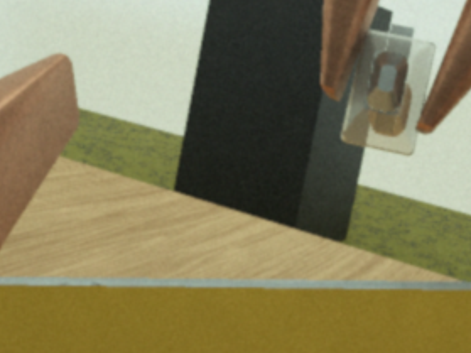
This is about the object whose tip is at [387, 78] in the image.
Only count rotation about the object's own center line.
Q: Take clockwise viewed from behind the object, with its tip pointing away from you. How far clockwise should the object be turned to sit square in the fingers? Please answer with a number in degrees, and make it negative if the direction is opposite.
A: -10
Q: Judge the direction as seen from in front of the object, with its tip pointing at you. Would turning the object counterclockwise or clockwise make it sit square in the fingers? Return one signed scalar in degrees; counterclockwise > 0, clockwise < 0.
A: -10
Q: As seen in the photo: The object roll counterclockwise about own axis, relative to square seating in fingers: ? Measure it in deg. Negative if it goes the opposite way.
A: +10
